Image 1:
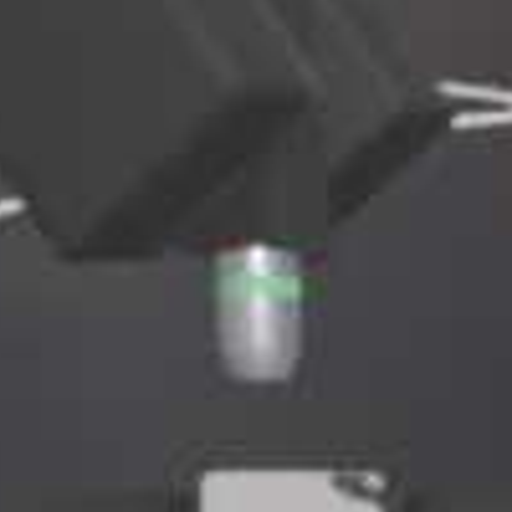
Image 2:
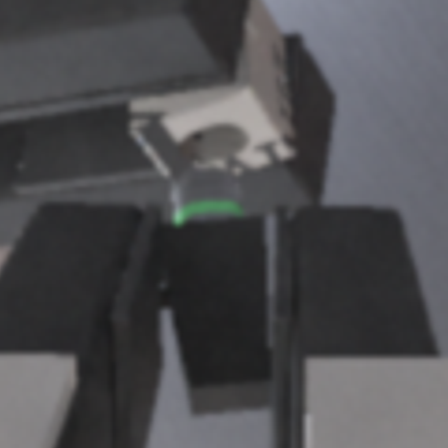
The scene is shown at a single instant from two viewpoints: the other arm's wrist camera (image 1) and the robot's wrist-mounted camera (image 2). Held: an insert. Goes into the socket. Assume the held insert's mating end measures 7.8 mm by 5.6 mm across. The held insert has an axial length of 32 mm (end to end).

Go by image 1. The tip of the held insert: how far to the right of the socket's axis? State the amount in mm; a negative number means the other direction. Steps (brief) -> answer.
Tip at (259, 380), socket at (296, 472)
Gap along the axis ≈ 7.3 mm
Pushed straight in, it lands at (259, 472)
Its miss has a component of 36.3 px to the left
Scale that way ≈ 12.56 px/mm
Offset = 36.3 / 12.56 = 2.9 mm
So: -2.9
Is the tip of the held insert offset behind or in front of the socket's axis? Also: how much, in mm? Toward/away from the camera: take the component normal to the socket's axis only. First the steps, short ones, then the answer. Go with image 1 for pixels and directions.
Image 1: tip at (259, 380), socket at (296, 472)
Image 2: tip at (204, 176), socket at (214, 143)
Let g be the gap along the axis, d the offset away from image 1's camera, and s the offset to the right in image 1
s ≈ -2.9 mm
In image 1 it looks 7.3 mm out along the axis: 1.0 g + 0.02 d = 7.3
In image 2 it looks -1.4 mm across the axis (right is positive): 0.91 d + 0.42 s = -1.4
Solving: g = 7.3 mm, d = -0.2 mm
So: 0.2 mm in front
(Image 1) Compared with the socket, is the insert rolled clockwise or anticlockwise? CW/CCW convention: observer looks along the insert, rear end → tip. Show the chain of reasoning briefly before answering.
Across its tip, its midline runs from (237, 381) to (281, 379)
Matched to the socket, that would run from (235, 381) to (283, 380)
So it's rolled about 24° clockwise
So: clockwise
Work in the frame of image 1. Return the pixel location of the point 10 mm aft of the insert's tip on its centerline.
(257, 254)
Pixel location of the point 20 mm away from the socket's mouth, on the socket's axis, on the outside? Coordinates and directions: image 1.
(295, 219)
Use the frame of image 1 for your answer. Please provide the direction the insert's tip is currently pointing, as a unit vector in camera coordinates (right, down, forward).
[0.01, 1.00, 0.02]
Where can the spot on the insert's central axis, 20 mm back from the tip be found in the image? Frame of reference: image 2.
(220, 309)
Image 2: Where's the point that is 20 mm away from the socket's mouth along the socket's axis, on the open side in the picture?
(223, 273)
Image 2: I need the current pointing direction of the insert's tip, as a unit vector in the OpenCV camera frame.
[-0.15, -0.78, 0.61]
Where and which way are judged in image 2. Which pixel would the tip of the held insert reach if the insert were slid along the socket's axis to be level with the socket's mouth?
(202, 130)
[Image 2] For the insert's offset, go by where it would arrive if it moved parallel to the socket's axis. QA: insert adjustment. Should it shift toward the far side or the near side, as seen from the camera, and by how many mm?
Far side, 2.5 mm
